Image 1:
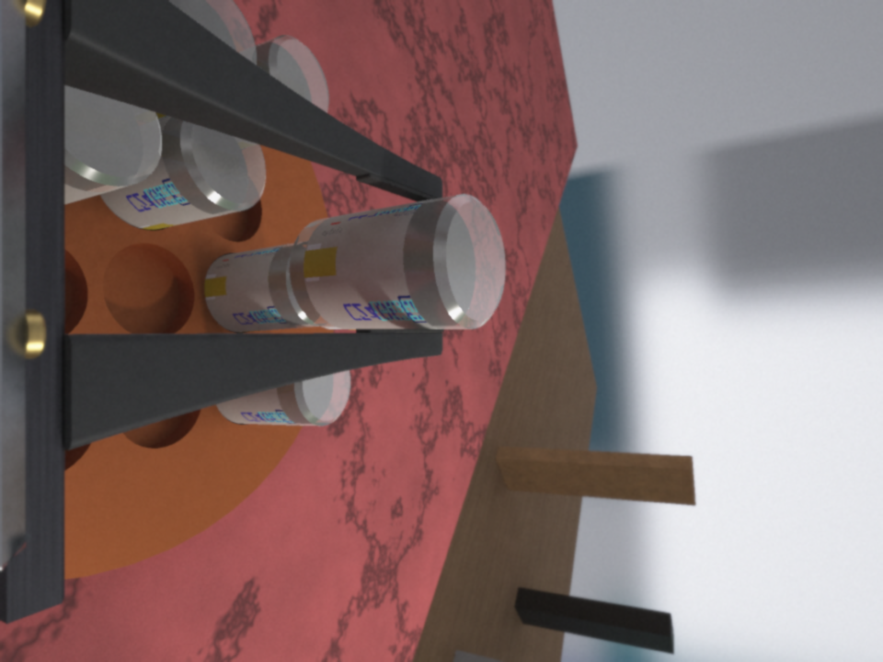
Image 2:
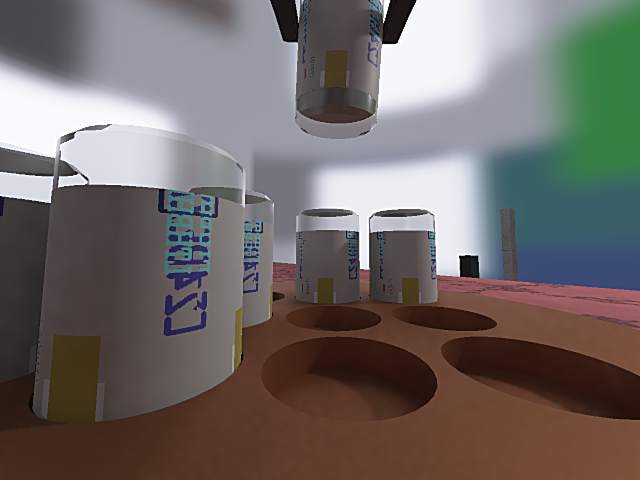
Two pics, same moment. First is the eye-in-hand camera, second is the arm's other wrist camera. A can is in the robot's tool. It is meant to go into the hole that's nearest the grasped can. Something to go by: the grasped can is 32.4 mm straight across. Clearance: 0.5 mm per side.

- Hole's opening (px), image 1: (152, 291)
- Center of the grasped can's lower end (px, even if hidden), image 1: (328, 274)
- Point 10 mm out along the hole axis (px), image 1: (171, 288)
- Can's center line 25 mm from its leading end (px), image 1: (394, 269)
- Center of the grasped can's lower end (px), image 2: (335, 128)
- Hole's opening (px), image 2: (332, 316)
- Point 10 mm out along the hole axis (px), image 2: (332, 287)
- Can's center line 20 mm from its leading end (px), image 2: (337, 76)
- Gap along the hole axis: 72.2 mm
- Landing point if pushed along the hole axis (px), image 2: (335, 312)
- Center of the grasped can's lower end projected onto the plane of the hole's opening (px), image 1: (168, 295)

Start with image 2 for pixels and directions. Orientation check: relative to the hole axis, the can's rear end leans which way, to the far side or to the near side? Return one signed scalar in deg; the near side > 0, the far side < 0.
8

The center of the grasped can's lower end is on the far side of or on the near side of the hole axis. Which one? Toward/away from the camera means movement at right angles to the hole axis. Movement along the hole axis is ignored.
Far side

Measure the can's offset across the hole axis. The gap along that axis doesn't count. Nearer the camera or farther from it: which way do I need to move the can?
Nearer the camera.

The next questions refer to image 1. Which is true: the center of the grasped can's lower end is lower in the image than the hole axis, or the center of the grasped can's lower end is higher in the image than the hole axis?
Lower

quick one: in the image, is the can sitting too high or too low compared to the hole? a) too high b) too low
b
